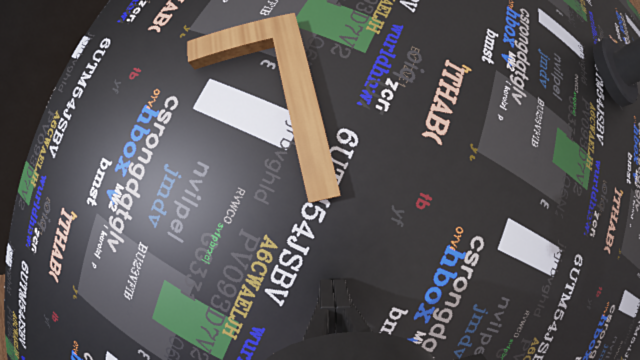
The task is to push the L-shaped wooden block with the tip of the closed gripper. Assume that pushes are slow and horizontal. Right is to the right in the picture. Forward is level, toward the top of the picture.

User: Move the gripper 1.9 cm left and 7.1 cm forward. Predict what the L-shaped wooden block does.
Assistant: It slides along with almost no turn.

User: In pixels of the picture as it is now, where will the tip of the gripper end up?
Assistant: (301, 177)

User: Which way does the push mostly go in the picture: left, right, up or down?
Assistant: up
